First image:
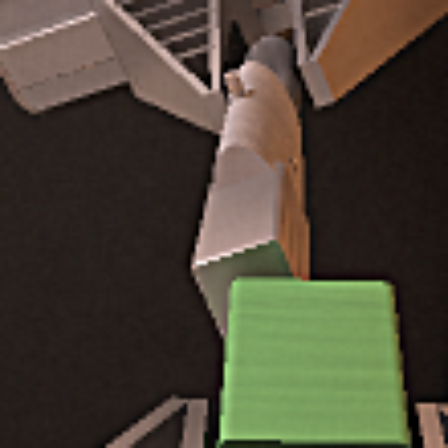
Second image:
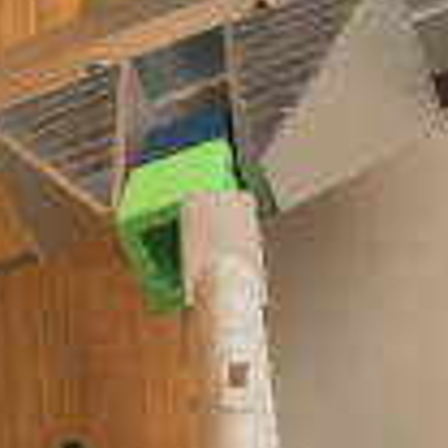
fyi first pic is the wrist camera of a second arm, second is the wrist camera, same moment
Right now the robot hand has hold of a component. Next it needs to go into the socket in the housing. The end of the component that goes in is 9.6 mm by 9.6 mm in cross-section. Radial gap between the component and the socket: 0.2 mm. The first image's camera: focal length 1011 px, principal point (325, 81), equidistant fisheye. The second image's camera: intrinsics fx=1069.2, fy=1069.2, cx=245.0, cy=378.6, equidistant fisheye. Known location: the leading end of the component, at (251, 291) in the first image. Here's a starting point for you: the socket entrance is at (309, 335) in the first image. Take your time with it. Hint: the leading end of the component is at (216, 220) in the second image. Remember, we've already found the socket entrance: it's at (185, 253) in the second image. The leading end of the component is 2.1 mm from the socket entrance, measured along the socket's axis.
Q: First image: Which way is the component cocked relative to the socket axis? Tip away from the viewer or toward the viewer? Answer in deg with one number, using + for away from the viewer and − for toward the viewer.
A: -15
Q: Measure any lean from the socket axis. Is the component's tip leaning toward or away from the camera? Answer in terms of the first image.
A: It's leaning toward the camera.
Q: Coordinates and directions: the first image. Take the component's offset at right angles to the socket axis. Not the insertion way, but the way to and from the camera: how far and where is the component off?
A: 3.9 mm too close to the camera
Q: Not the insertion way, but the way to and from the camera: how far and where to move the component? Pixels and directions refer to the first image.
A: 3.9 mm farther from the camera
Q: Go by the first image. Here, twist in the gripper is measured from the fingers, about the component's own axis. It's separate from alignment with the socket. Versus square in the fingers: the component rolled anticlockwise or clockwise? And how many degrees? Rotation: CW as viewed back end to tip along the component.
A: Clockwise, 1 degree
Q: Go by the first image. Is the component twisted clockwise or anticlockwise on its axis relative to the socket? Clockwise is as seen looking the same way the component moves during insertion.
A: Clockwise
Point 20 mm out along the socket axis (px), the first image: (308, 214)
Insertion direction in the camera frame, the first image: [0.02, 0.50, -0.86]
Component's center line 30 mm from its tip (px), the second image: (229, 382)
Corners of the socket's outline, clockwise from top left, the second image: (137, 233), (207, 209), (233, 273), (165, 296)
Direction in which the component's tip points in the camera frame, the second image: [-0.07, -0.70, 0.71]
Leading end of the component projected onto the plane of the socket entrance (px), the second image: (216, 214)
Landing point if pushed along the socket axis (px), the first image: (250, 305)
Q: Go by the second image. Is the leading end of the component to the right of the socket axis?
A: Yes
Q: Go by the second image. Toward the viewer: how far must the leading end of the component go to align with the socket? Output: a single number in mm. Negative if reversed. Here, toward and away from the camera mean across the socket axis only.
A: -6.2
